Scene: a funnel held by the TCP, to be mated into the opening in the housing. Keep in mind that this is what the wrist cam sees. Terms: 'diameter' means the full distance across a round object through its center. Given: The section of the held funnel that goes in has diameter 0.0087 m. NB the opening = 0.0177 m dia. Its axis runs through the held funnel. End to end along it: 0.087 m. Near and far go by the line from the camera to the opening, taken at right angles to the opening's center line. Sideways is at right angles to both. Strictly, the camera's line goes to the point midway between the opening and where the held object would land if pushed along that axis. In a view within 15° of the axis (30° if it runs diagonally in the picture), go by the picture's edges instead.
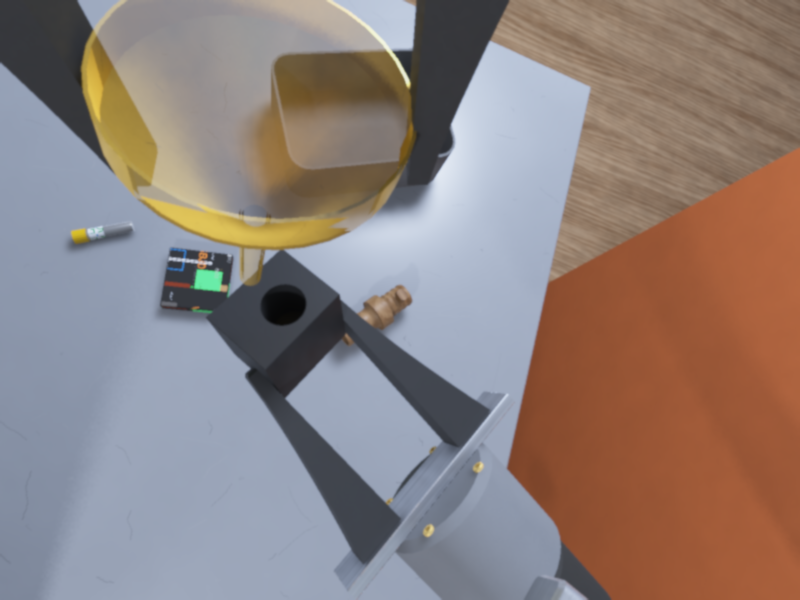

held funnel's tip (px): (250, 276)
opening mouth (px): (283, 304)
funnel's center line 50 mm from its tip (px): (256, 192)
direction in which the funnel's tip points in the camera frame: [-0.29, 0.39, 0.87]
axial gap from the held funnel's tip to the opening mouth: 23.2 mm
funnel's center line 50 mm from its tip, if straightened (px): (206, 187)
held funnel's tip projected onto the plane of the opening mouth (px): (263, 304)
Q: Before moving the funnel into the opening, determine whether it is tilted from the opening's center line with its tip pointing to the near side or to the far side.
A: far side
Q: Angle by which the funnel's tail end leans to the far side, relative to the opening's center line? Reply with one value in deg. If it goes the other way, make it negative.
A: -7
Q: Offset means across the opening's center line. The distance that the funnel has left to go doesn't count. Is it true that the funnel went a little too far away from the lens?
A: Yes
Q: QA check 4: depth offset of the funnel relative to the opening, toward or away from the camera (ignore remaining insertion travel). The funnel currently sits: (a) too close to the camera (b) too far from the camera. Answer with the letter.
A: b
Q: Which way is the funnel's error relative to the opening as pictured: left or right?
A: Left
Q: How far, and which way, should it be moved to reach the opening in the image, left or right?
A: 6.7 mm right
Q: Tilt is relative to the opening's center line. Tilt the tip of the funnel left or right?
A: Right
